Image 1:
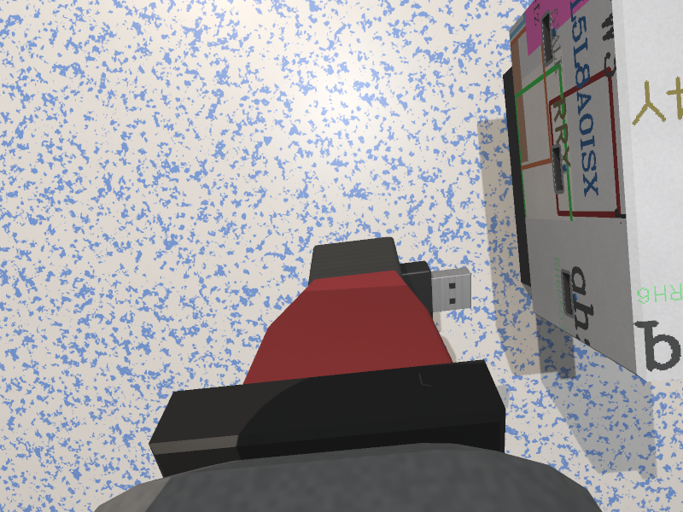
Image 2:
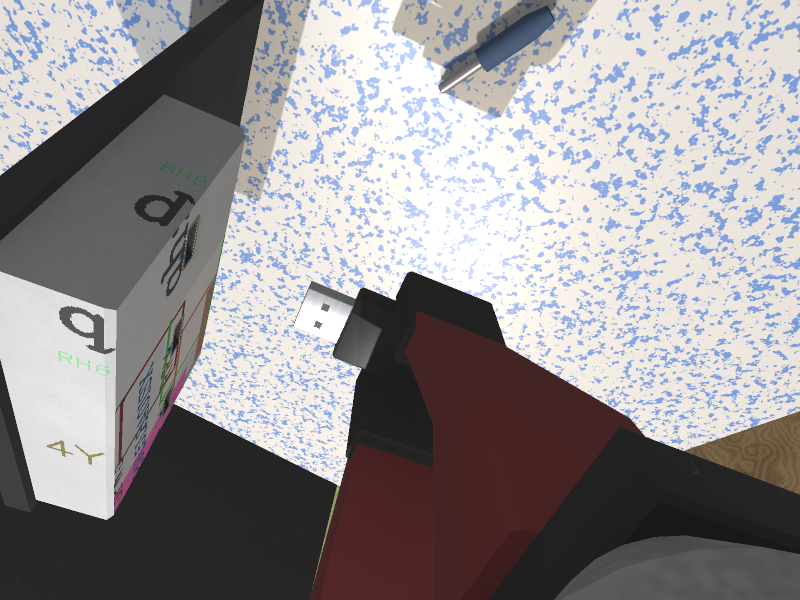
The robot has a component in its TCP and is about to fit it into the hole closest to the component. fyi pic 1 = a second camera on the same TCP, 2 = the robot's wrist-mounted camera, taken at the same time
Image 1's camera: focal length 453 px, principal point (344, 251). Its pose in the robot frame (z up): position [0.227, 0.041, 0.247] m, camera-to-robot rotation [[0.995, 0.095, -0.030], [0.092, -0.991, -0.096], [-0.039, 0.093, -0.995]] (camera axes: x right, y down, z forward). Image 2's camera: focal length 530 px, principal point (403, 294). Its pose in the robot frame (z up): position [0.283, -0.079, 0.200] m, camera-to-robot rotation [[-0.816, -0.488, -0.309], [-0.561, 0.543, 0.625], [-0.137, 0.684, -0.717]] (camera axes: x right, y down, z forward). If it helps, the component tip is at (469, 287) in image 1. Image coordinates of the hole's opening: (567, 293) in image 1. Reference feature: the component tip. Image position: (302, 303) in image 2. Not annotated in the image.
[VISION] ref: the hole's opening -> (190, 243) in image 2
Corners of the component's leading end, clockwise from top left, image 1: (467, 266), (471, 273), (471, 308), (467, 300)
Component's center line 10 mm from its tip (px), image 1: (436, 291)
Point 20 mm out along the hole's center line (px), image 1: (500, 300)
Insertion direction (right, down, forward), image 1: [0.99, -0.12, -0.05]
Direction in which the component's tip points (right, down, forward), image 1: [0.99, -0.12, -0.02]
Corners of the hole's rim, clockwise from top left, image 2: (198, 217), (192, 254), (183, 268), (188, 230)
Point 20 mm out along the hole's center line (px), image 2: (271, 274)
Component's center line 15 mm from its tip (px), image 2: (357, 326)
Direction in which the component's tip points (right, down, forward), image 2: [-0.91, -0.38, -0.15]
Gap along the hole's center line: 2.9 cm
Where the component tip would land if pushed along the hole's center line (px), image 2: (187, 260)
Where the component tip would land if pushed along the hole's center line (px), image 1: (567, 276)
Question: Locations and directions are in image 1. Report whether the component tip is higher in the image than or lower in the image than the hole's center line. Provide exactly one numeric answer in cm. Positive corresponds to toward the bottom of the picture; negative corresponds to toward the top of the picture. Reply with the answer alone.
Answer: -0.5
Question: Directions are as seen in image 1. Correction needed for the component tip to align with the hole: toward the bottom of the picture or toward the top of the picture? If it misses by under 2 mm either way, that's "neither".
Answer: Down
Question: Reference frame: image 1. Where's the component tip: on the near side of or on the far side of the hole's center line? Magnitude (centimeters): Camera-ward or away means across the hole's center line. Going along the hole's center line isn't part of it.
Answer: Near side, 0.2 cm
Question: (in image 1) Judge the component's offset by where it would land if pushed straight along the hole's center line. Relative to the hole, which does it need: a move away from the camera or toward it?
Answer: away
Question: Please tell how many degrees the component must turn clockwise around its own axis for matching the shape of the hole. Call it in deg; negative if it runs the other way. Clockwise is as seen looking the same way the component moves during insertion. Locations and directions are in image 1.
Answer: -20.0
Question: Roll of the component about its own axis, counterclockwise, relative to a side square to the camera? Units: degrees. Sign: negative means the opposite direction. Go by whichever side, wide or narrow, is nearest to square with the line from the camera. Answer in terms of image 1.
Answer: -31.5
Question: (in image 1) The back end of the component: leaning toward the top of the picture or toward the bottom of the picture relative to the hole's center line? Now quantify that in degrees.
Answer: Down, 0.3 deg
